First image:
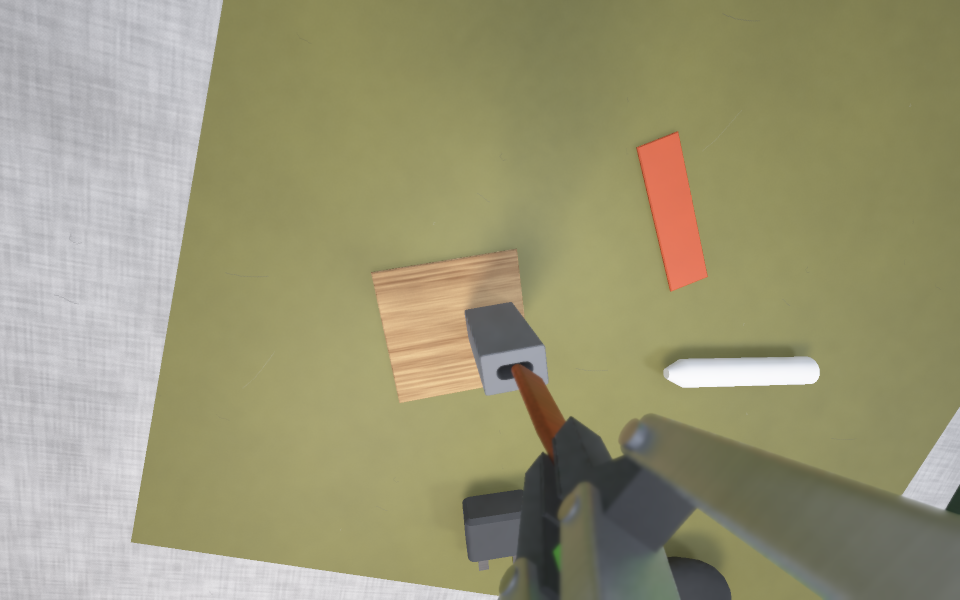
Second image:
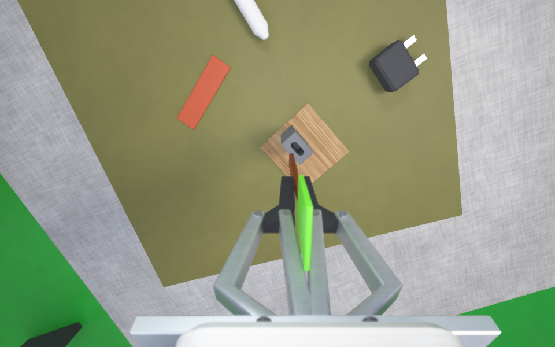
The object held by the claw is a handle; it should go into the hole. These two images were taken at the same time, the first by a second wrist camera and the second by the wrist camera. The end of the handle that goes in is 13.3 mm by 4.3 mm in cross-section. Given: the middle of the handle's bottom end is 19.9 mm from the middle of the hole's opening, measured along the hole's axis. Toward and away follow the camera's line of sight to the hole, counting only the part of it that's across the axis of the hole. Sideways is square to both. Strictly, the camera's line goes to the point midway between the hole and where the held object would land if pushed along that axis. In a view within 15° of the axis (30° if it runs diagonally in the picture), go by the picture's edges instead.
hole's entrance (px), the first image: (515, 370)
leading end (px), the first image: (525, 371)
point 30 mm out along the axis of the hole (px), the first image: (533, 407)
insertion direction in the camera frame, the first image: [-0.13, -0.28, 0.95]
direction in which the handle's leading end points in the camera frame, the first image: [-0.09, -0.26, 0.96]
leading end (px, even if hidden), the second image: (291, 159)
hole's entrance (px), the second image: (297, 148)
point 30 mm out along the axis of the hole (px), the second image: (300, 155)
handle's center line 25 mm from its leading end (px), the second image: (292, 167)
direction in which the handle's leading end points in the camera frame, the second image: [0.00, -0.33, 0.95]
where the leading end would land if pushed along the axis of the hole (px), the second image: (290, 154)
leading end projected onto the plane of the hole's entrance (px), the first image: (513, 350)

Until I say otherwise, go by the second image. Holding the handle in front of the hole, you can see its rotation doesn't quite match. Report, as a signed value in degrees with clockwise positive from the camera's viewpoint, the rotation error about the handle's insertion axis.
+43 degrees

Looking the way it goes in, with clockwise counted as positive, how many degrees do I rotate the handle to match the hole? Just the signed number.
-43

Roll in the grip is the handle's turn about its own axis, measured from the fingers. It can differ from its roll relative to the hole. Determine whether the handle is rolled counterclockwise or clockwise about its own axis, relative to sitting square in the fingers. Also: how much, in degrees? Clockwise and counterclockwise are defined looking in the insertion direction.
0°

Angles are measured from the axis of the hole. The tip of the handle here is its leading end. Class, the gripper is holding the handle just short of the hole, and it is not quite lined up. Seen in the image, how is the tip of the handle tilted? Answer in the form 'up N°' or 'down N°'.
up 2°

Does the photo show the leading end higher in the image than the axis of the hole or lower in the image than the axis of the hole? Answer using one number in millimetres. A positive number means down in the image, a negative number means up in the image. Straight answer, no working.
5.6

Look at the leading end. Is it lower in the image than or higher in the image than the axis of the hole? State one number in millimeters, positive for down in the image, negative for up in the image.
5.6
